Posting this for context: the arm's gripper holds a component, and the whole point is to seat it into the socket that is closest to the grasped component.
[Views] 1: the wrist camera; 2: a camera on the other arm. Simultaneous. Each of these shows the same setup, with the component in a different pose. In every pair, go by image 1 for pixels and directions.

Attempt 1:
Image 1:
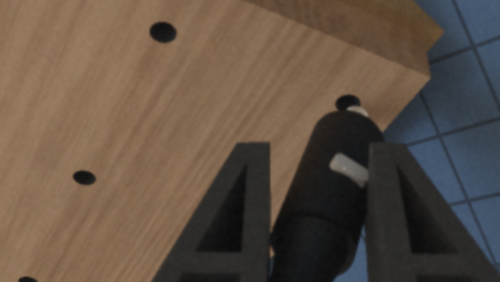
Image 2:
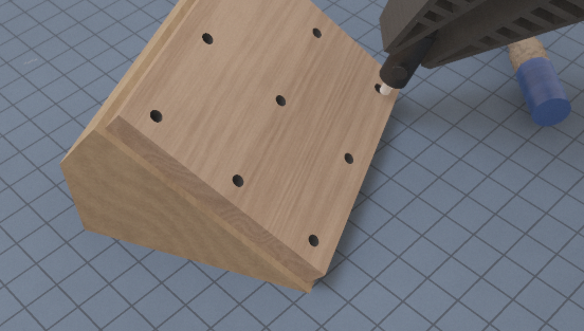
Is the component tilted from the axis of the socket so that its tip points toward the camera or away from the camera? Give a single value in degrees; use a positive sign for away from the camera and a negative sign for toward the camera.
15
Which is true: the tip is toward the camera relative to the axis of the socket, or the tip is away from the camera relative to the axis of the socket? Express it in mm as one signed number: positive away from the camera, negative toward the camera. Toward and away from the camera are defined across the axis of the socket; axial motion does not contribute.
1.7
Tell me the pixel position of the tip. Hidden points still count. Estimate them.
[356, 116]
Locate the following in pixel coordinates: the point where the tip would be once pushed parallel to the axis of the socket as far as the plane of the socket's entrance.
[356, 110]

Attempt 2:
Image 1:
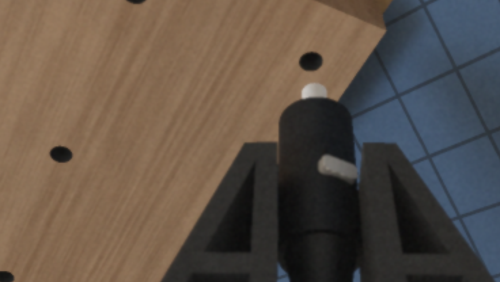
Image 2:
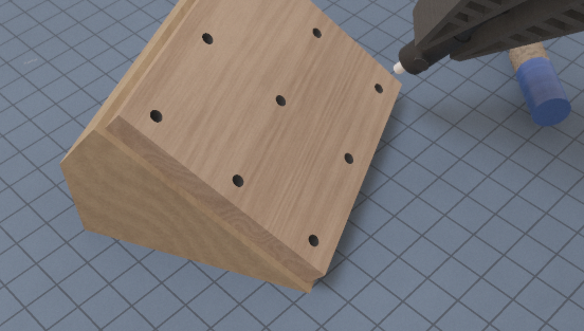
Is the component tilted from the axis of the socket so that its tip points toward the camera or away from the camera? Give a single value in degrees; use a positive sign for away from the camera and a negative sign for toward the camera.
-3
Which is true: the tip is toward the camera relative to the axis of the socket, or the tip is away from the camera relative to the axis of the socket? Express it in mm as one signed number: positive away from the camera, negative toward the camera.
-2.1
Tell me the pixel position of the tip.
[314, 91]
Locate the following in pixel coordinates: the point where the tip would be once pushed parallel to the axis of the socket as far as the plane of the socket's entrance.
[308, 51]
